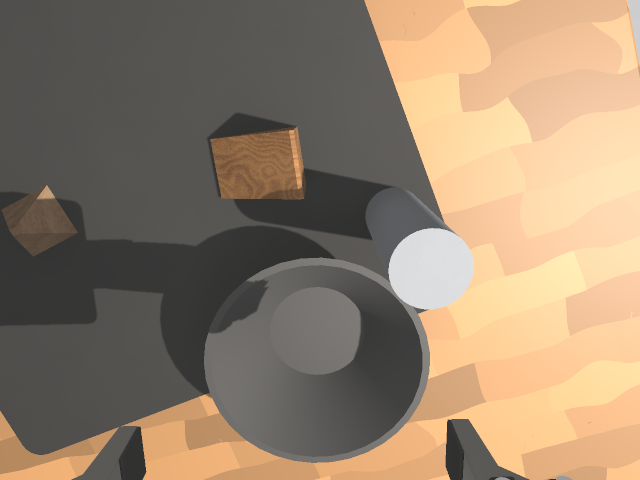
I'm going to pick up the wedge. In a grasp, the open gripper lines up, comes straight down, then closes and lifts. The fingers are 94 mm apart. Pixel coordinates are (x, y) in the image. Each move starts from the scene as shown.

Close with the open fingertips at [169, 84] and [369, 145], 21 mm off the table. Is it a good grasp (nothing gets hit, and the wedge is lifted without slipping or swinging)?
No

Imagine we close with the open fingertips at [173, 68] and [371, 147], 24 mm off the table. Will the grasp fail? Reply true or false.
true

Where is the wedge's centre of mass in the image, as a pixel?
[268, 163]
